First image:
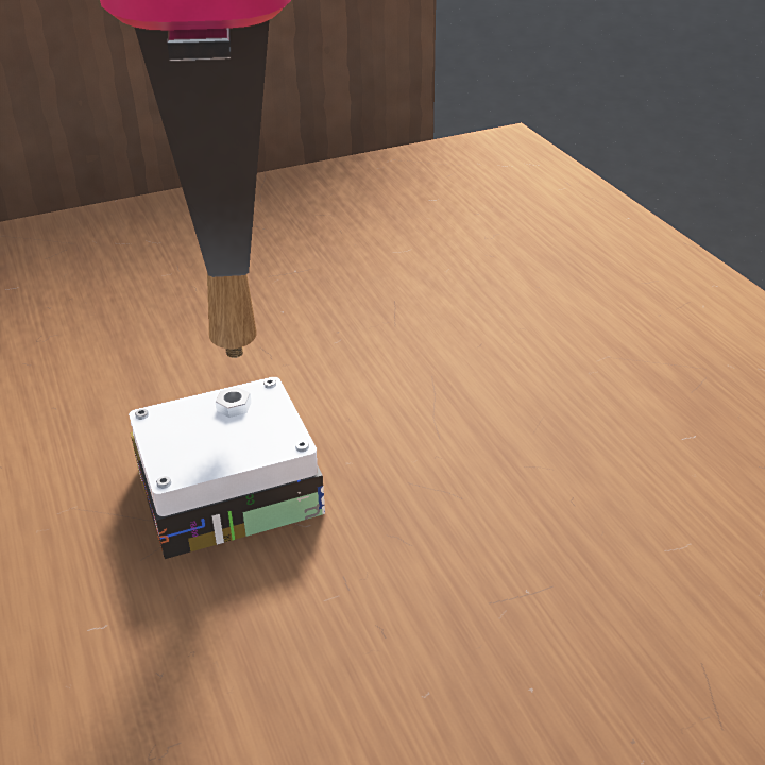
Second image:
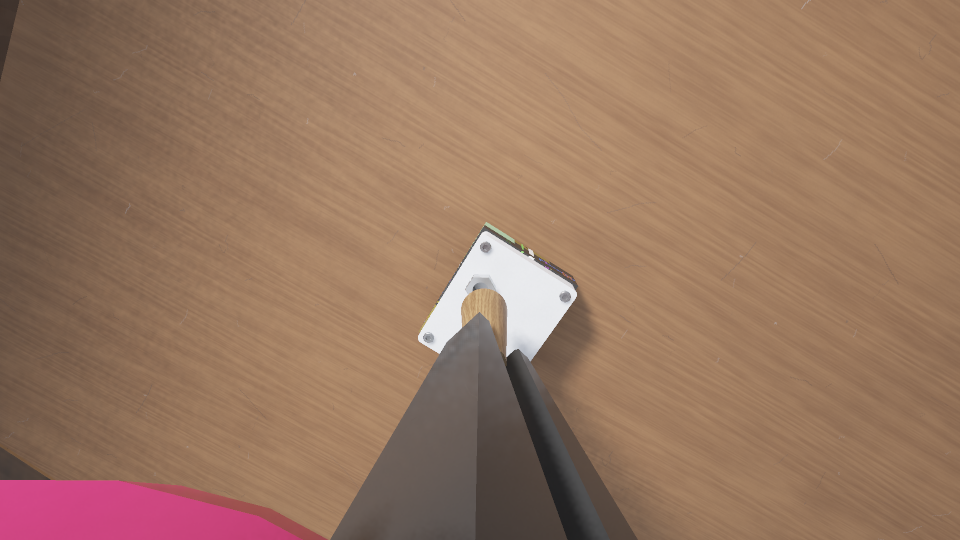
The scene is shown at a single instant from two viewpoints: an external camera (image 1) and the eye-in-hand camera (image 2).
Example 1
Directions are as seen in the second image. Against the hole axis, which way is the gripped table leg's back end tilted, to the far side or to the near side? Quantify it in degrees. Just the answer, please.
far side, 1°
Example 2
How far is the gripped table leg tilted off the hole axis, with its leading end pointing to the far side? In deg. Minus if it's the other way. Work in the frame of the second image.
-1
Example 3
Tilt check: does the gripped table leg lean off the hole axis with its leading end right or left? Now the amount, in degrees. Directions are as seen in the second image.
left, 5°
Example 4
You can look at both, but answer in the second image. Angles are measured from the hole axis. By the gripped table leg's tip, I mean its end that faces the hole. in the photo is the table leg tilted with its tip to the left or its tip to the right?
left
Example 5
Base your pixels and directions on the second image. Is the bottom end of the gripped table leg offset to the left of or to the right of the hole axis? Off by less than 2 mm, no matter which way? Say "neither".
right
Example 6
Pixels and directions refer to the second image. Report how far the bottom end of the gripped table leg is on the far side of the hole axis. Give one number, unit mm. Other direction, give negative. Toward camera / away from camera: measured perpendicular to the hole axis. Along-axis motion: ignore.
-2.3
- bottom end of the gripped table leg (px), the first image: (234, 352)
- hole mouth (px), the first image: (232, 396)
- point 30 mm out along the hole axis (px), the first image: (225, 343)
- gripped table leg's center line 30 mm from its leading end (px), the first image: (229, 298)
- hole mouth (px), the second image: (480, 290)
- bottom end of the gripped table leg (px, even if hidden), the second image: (483, 302)
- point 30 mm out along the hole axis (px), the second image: (475, 308)
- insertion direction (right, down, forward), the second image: [0.08, -0.23, 0.97]
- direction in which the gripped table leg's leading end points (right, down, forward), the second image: [0.00, -0.27, 0.96]
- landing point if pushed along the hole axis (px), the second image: (487, 287)
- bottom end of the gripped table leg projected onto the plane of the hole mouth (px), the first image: (240, 398)
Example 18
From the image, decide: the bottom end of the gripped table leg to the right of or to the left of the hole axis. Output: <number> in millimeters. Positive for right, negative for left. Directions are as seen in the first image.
+3.5
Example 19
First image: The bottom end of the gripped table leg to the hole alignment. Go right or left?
left
